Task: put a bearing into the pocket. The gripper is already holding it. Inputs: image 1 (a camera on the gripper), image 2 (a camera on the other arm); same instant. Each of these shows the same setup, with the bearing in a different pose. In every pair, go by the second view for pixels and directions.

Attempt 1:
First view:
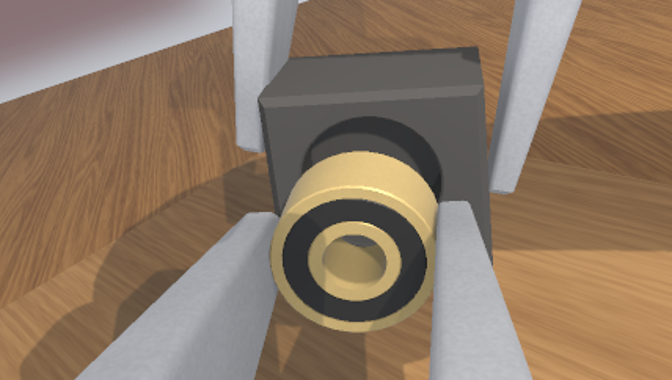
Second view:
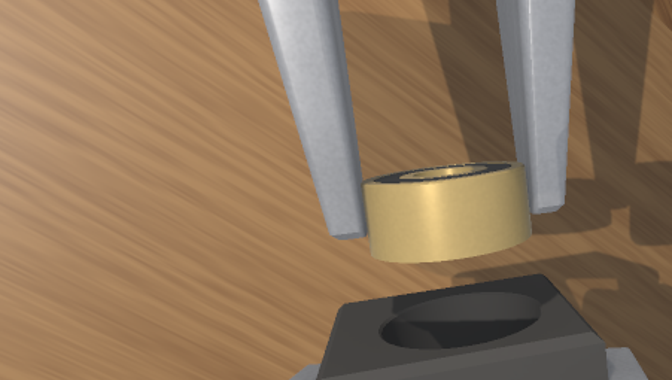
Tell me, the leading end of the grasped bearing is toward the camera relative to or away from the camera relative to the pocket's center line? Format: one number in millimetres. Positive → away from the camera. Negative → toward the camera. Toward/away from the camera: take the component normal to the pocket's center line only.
0.0
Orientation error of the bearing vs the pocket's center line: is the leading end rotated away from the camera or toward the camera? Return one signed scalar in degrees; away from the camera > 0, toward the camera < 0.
0

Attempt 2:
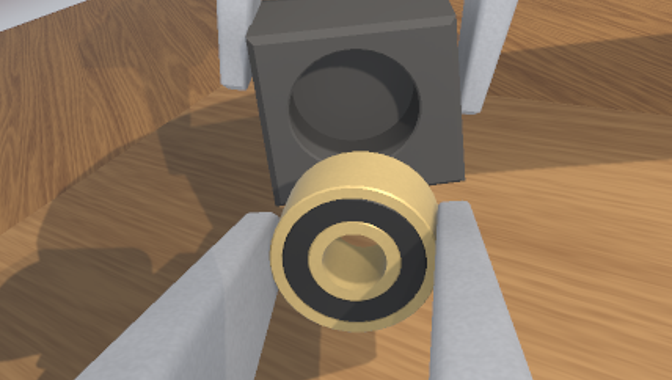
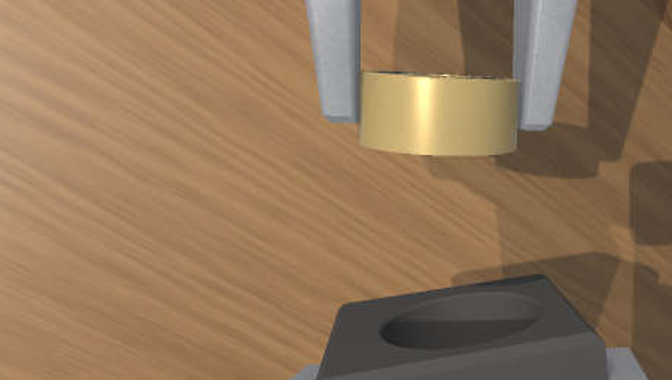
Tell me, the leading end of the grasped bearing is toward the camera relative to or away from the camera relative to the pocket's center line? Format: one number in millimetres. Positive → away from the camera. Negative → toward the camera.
7.2
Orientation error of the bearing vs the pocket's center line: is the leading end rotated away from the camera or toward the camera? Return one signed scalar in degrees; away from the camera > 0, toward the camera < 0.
4

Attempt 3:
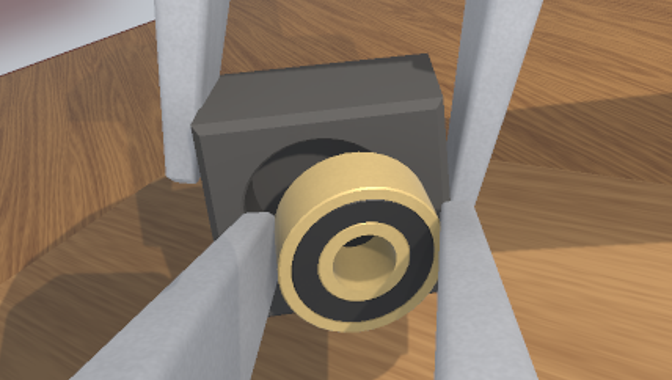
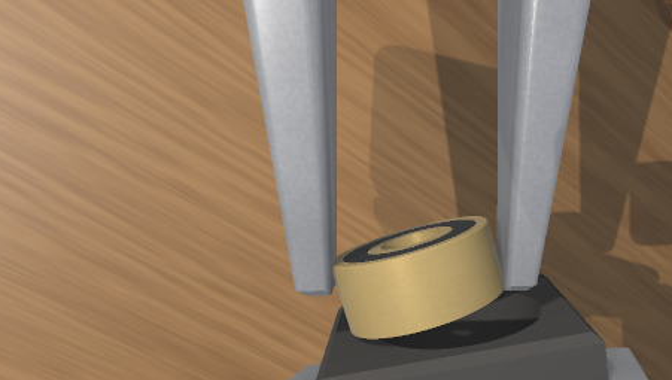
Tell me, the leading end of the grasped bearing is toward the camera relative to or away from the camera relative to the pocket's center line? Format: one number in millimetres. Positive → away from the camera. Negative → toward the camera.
1.2

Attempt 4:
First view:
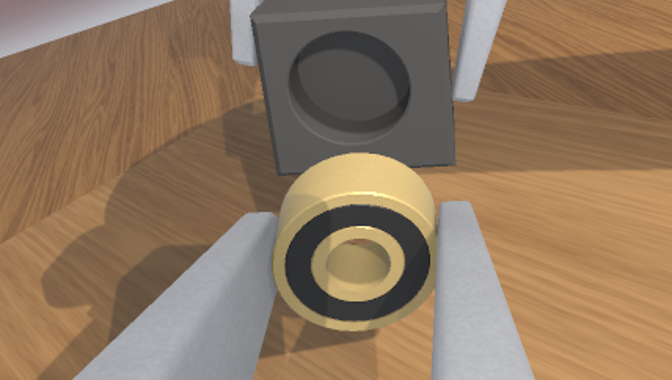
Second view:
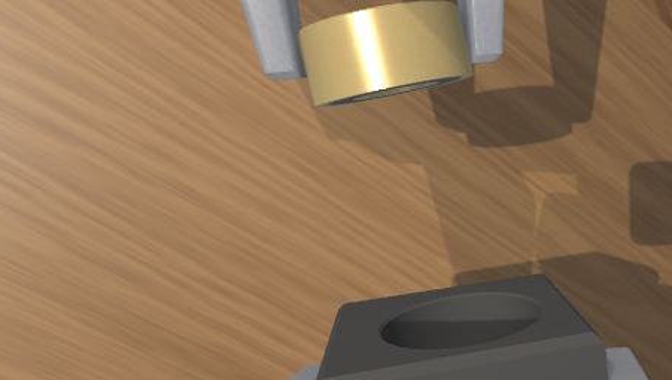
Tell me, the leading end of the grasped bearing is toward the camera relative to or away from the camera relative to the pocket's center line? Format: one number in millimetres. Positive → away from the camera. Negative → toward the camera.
8.1

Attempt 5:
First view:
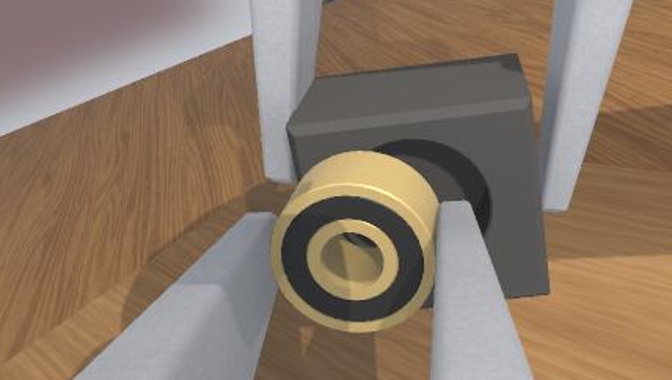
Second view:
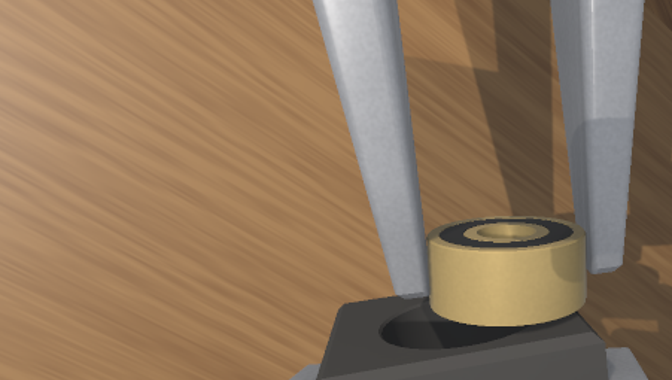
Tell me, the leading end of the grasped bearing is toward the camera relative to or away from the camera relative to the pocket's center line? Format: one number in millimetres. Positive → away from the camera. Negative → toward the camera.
0.5
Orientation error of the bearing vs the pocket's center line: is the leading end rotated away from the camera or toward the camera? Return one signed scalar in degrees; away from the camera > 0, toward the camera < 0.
2
